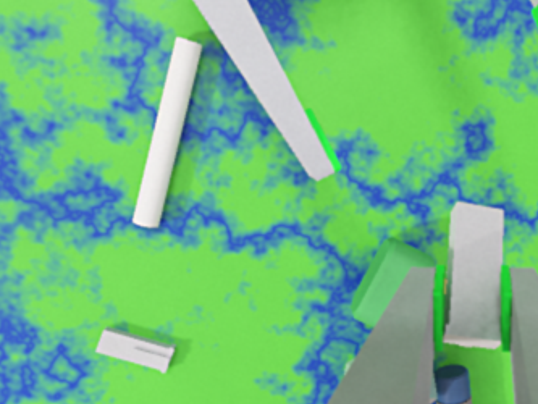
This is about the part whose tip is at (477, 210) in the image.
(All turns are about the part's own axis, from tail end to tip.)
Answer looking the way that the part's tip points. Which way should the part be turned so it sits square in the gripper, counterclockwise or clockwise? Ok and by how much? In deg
17° counterclockwise
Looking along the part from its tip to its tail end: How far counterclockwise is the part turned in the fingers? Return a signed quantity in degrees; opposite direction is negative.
17
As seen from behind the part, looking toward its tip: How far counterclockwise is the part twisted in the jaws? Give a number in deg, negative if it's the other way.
-17
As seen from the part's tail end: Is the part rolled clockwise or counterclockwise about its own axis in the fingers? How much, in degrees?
17° clockwise
